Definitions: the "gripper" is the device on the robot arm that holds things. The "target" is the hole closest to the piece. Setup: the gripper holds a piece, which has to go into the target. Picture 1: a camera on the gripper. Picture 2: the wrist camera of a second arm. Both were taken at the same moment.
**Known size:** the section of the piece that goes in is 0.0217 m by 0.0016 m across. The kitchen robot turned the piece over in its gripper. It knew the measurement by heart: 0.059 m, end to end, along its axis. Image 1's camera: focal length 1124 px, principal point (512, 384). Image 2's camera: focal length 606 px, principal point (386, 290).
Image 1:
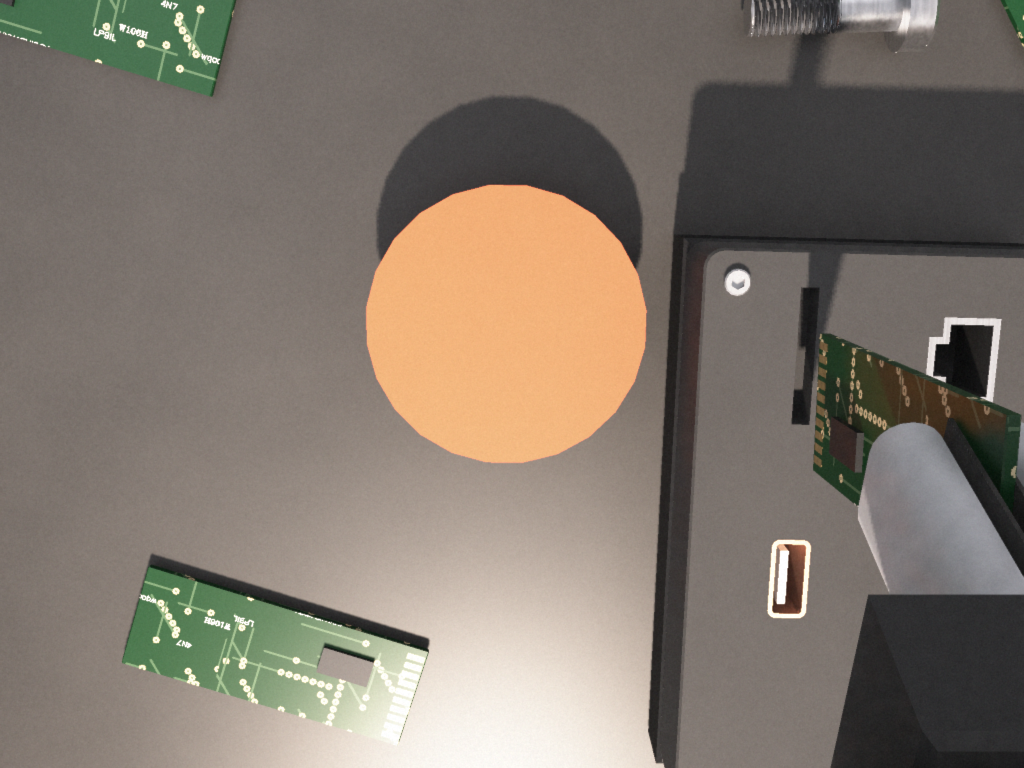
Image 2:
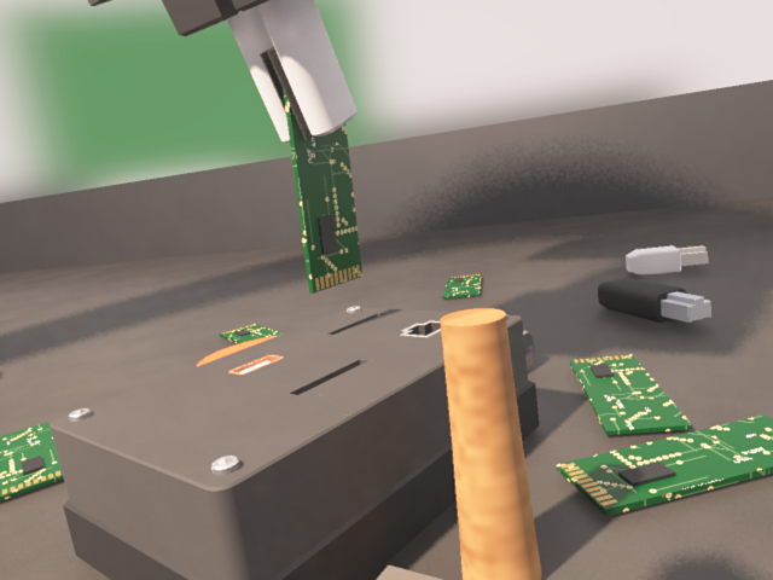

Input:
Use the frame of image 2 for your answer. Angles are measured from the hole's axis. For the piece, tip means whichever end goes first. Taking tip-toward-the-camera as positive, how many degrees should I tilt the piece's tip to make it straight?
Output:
2 degrees
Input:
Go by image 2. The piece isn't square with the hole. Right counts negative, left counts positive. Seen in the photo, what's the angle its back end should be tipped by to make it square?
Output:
2°
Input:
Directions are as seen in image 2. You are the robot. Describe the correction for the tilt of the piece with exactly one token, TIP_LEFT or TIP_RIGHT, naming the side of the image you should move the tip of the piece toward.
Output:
TIP_RIGHT
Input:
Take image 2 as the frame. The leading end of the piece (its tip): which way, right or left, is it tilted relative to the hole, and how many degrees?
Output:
Left, 2°
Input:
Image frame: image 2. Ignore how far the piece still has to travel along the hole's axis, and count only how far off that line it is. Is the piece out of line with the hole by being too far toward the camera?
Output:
Yes
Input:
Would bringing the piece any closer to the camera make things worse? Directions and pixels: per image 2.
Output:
Yes
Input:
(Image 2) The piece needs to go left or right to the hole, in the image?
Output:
Right
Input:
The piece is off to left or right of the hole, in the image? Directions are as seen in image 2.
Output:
Left
